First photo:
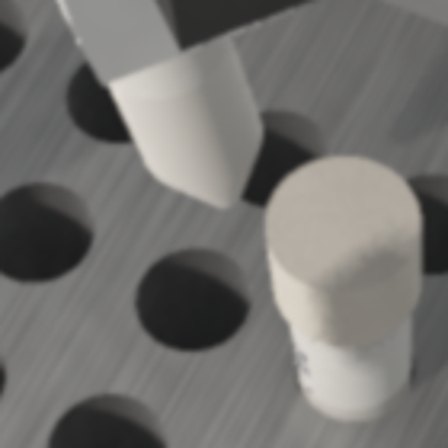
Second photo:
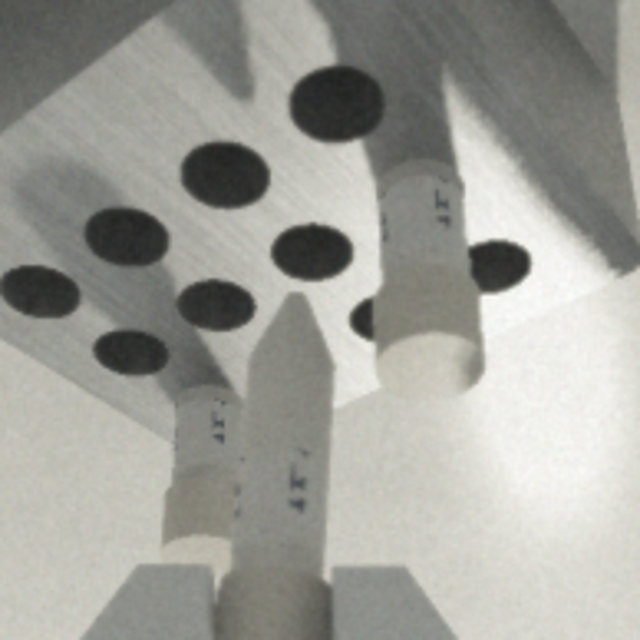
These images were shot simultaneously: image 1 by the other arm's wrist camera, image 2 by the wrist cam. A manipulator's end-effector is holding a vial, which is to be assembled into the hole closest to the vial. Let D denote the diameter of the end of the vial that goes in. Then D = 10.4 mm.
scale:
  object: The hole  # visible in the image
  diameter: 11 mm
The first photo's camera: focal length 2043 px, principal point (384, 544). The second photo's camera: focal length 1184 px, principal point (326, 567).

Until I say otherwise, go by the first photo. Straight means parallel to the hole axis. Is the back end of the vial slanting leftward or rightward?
It slants leftward.
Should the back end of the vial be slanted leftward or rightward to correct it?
It should be slanted rightward.
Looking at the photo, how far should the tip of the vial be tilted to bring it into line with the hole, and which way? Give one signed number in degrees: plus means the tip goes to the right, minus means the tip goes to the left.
-7°
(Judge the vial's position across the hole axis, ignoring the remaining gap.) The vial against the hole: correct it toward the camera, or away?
toward the camera
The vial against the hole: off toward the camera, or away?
away
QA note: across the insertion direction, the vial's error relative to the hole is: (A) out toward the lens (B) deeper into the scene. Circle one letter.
B
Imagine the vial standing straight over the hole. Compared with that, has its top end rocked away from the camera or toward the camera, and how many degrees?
Away from the camera, 2 degrees.
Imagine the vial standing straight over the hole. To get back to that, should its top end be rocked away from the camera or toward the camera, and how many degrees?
Toward the camera, 2 degrees.
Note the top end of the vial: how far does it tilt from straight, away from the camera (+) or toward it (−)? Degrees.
2°
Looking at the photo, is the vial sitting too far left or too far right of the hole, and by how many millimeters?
Too far right, 4.8 mm
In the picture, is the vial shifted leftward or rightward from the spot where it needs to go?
It's shifted rightward.
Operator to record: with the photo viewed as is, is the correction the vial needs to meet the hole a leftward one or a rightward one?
Leftward
